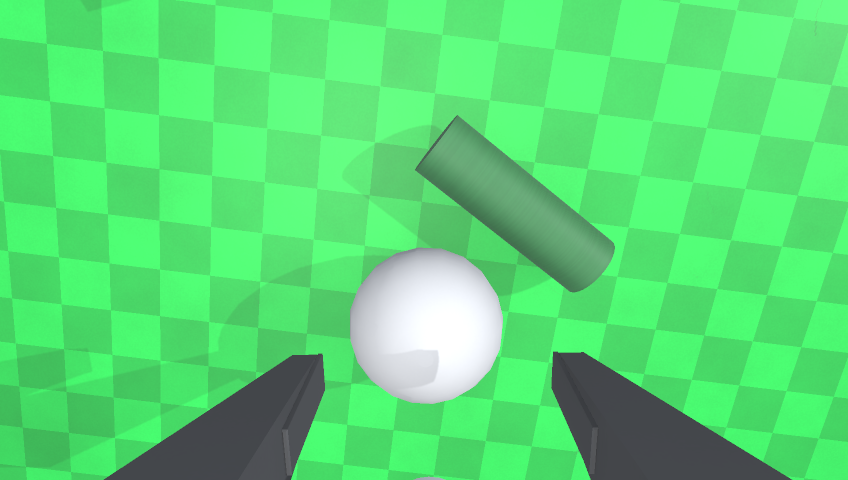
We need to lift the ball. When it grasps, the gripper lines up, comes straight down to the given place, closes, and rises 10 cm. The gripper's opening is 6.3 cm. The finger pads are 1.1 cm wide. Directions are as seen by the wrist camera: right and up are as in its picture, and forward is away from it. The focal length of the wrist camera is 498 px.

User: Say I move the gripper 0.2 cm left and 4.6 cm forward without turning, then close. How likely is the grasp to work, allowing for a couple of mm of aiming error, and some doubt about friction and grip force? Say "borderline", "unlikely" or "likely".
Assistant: borderline

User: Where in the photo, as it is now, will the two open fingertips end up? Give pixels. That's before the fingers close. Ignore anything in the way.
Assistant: (342, 339) and (512, 337)

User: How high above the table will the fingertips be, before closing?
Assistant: 3.9 cm

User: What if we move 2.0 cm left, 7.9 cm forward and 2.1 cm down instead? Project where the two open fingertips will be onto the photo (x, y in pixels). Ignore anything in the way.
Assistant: (315, 372) and (459, 371)

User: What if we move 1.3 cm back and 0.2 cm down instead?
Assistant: (313, 394) and (565, 392)
